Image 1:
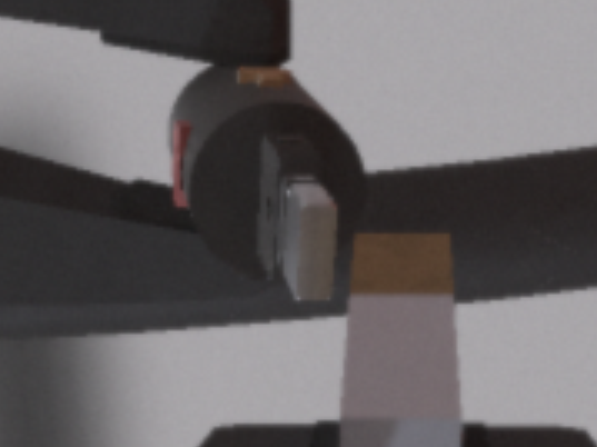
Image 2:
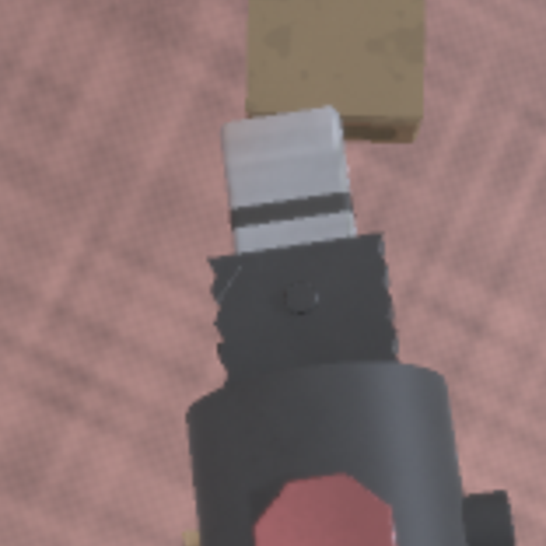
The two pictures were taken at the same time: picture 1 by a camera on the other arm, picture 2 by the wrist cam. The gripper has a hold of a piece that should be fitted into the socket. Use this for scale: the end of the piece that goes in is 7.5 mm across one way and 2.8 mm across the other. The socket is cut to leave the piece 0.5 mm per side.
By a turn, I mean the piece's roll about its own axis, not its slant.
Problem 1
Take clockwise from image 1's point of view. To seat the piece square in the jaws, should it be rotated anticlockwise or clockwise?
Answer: Anticlockwise
